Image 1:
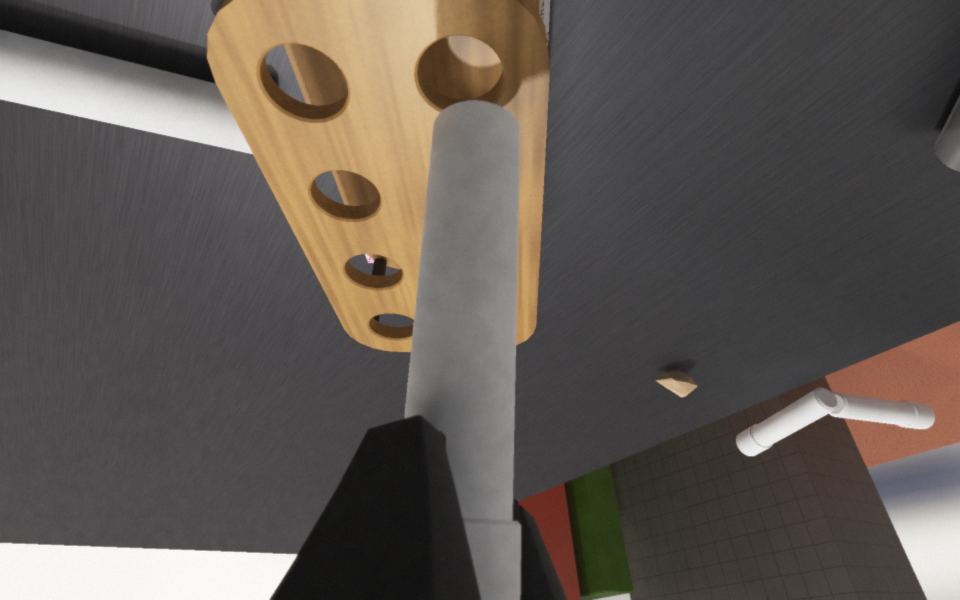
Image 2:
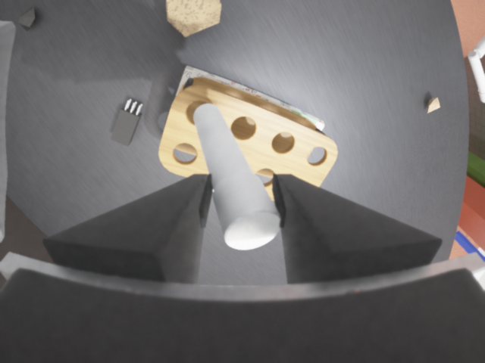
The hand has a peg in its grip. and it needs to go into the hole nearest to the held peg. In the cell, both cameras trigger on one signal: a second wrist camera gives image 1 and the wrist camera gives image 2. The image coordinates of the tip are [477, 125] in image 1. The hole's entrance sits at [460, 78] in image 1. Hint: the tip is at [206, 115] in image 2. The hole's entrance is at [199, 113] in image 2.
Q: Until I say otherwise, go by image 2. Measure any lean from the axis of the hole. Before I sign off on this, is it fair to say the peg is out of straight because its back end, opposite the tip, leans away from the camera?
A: Yes

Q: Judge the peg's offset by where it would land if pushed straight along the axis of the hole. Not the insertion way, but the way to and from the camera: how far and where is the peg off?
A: 1.8 mm too close to the camera

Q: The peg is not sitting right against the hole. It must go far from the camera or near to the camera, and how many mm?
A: Far from the camera, by 1.8 mm.

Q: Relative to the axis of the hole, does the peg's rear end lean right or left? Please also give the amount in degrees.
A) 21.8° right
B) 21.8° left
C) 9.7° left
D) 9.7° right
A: D
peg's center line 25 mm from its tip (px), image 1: [469, 244]
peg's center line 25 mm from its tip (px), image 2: [214, 135]
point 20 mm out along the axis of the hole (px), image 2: [197, 124]
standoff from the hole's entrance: 8.6 mm
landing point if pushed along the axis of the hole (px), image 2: [206, 111]
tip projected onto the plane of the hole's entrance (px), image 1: [477, 96]

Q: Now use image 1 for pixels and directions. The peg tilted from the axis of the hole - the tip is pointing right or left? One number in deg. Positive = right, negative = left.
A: 1.3
